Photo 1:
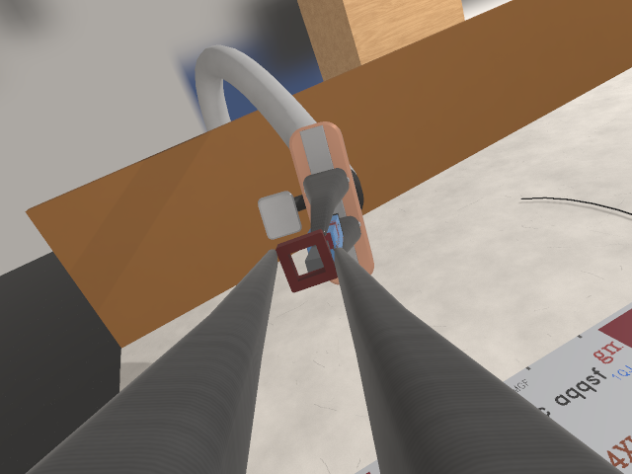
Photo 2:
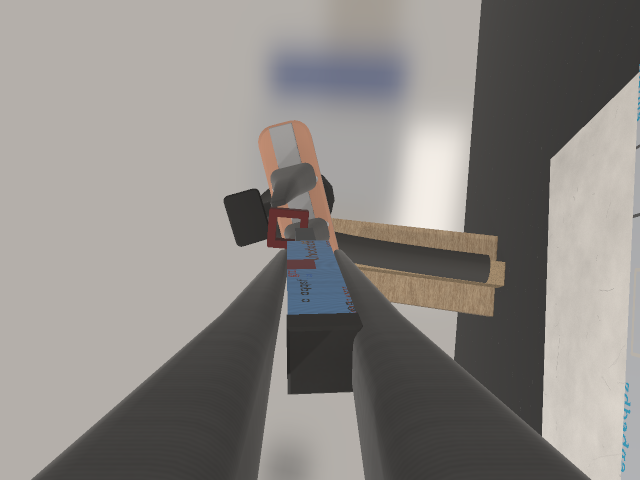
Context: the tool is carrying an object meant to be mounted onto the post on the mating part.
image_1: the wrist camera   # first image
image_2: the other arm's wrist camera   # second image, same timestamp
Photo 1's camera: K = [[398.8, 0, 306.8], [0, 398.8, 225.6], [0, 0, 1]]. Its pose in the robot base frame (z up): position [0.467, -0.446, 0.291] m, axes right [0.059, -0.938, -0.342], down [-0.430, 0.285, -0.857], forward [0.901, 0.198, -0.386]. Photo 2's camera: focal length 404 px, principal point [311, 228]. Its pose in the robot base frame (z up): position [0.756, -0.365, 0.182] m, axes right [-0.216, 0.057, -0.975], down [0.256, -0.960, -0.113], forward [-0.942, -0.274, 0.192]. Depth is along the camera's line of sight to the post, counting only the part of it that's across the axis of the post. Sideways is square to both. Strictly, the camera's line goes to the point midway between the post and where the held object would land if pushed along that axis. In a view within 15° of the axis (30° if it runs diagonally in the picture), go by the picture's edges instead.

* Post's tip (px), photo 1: [316, 267]
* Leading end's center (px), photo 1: [307, 258]
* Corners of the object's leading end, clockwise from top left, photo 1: [276, 244], [321, 228], [337, 271], [293, 287]
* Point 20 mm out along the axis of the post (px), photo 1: [310, 284]
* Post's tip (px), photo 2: [303, 236]
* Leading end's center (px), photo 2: [287, 229]
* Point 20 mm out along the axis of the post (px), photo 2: [302, 225]
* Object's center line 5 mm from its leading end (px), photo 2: [288, 227]
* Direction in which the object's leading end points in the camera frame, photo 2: [0.01, 0.16, -0.99]
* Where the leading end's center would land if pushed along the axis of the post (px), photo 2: [287, 235]
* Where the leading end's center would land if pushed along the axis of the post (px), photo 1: [310, 252]
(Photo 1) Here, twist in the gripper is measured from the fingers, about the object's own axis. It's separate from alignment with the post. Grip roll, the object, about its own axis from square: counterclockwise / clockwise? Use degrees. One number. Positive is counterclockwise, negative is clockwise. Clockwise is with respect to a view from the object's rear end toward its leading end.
19
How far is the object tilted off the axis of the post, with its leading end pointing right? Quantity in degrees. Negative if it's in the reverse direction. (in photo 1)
-5
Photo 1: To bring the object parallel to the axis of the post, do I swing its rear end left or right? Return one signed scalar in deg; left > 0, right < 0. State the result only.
5
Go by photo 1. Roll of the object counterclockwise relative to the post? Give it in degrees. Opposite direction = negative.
5
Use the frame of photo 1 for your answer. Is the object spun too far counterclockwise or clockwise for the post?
Counterclockwise
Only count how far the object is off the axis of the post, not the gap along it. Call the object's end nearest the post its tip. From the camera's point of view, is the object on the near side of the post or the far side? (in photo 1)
The near side.
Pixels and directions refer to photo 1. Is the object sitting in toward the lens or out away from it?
in
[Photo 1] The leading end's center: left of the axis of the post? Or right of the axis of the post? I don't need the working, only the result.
Left
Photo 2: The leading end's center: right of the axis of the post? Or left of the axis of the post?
Left
